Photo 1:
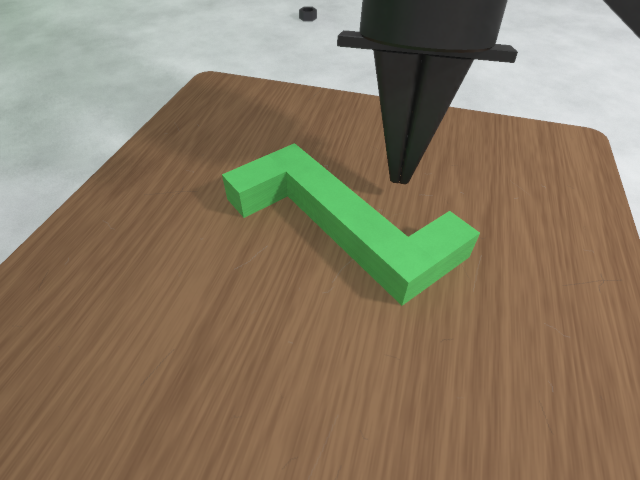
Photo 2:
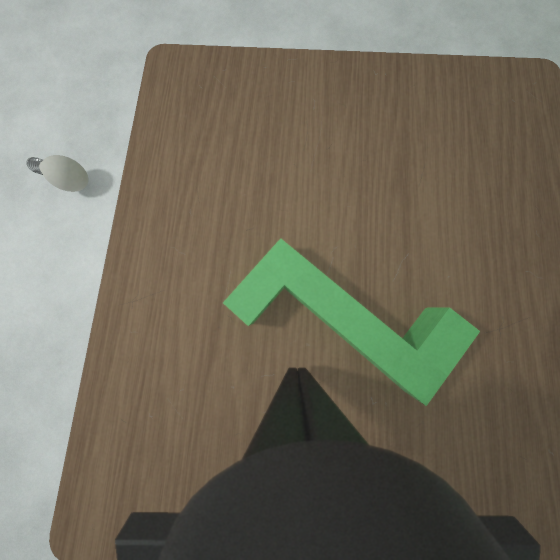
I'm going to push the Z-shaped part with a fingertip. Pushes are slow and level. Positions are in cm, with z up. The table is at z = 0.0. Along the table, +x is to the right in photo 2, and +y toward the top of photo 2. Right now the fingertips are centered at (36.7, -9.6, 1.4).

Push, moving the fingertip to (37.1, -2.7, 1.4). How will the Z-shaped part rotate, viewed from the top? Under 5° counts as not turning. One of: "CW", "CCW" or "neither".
CW
